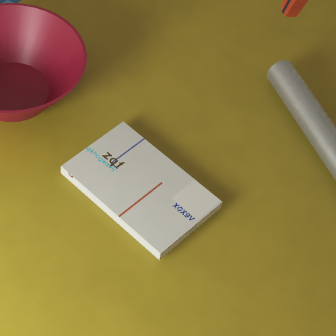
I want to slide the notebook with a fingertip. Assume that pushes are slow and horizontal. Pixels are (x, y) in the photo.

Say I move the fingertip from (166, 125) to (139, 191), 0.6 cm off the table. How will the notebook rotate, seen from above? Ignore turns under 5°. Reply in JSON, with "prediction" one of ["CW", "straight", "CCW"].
{"prediction": "straight"}
